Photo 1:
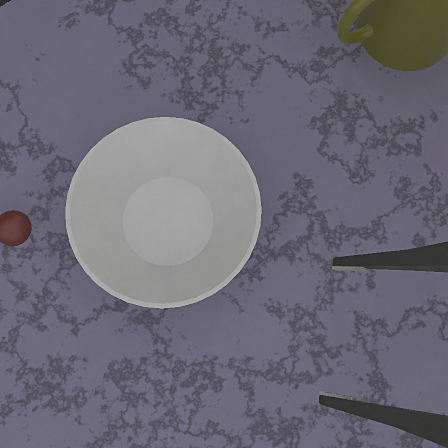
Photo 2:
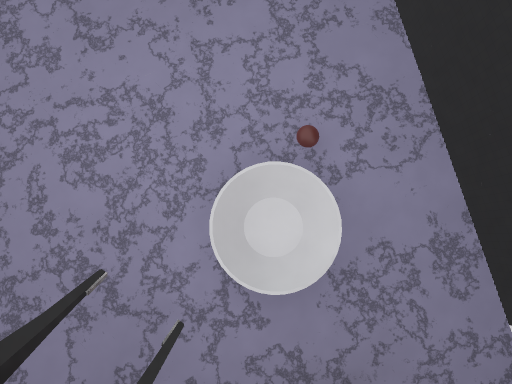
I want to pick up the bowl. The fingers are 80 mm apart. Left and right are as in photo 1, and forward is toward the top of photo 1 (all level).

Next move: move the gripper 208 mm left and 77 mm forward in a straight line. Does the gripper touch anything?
No.
